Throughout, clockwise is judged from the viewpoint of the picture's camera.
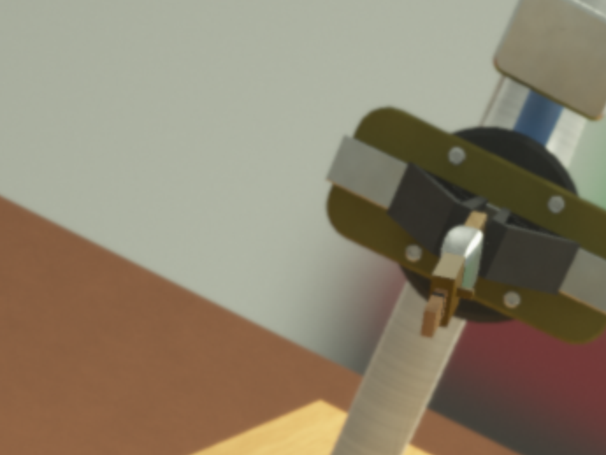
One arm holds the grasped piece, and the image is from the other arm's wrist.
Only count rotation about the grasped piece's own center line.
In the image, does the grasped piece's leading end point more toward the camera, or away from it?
toward
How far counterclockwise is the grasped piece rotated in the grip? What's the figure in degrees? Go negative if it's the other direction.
14
